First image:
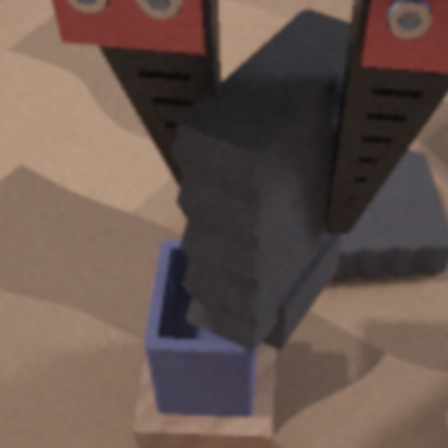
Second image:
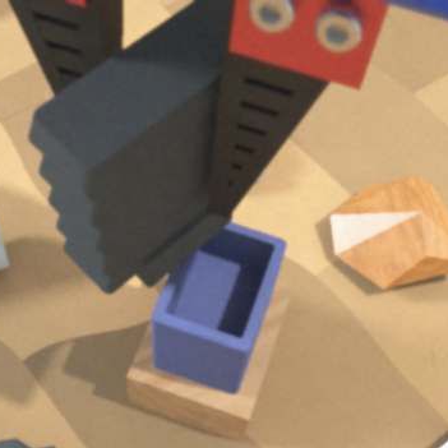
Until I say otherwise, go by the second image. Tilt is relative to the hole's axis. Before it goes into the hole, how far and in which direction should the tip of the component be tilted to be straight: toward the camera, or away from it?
4° toward the camera
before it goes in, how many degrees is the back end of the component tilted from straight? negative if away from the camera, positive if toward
+4°
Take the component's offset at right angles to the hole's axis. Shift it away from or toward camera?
Toward
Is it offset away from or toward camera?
Away
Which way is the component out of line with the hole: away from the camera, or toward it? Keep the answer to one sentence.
It is out of line away from the camera.
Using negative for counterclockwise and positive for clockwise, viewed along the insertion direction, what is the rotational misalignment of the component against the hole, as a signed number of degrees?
+27°
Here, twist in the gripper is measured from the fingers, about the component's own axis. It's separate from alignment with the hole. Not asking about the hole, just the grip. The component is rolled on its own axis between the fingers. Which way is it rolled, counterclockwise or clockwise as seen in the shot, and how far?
Clockwise, 27°
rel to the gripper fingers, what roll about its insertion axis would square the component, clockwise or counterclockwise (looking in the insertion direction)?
counterclockwise
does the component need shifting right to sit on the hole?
yes
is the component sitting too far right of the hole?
no
